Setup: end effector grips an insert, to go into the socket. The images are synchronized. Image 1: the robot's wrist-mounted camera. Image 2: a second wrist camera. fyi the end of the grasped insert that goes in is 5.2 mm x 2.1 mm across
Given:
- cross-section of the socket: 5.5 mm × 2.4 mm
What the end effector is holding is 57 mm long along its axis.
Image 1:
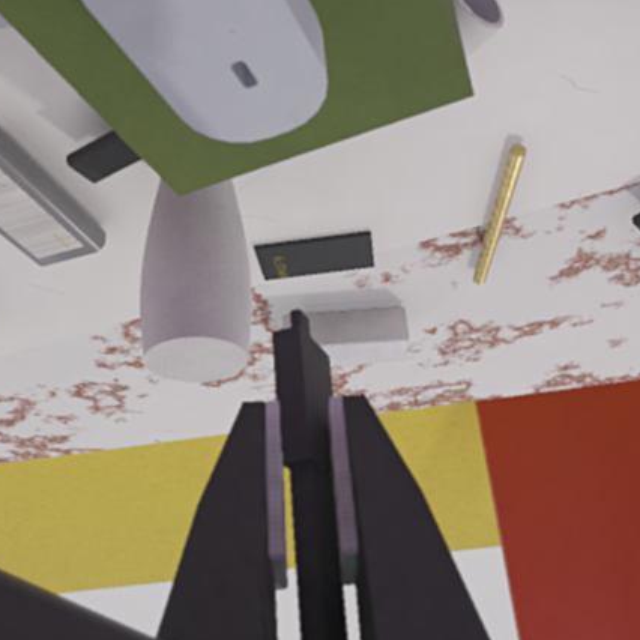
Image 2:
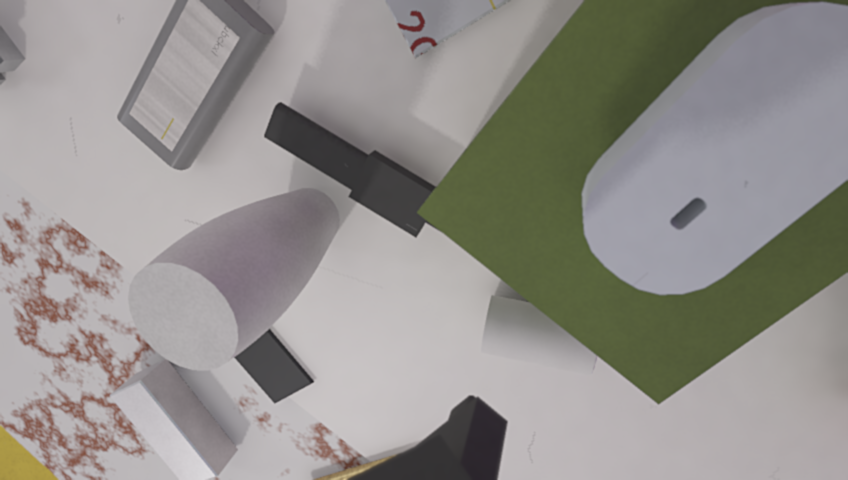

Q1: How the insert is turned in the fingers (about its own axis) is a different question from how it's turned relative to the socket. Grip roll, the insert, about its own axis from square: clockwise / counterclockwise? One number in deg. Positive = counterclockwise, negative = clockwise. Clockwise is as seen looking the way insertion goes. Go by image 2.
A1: 20

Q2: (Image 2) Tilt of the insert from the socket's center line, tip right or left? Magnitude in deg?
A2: Right, 1 deg

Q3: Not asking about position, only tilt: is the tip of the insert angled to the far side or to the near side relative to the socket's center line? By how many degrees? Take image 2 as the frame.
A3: Near side, 1 deg

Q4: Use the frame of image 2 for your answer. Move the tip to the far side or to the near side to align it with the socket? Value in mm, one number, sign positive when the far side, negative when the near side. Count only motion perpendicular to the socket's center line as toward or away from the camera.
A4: -20.0

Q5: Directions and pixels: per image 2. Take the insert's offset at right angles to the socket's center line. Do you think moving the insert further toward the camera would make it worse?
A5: No

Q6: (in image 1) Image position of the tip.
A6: (299, 315)

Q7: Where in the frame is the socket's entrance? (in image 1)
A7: (244, 74)

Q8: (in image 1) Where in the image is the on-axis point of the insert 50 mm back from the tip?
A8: (323, 620)

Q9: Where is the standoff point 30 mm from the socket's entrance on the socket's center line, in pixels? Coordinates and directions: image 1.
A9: (251, 245)

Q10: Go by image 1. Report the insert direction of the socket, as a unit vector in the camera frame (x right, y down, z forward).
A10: [-0.07, -0.87, 0.49]

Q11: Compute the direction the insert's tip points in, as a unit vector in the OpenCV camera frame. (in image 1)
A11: [-0.07, -0.88, 0.46]

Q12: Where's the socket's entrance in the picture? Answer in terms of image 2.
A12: (688, 213)

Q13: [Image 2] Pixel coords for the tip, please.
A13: (465, 406)

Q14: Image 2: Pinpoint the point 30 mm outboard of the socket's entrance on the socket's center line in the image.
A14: (752, 321)

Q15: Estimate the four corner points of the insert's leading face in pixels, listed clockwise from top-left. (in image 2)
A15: (448, 411), (471, 392), (483, 401), (459, 420)

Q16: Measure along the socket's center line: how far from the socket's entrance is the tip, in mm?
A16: 20.5 mm

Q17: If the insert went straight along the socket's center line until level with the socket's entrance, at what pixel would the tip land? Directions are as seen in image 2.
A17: (486, 328)

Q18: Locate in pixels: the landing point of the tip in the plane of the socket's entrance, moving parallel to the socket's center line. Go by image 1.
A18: (292, 219)
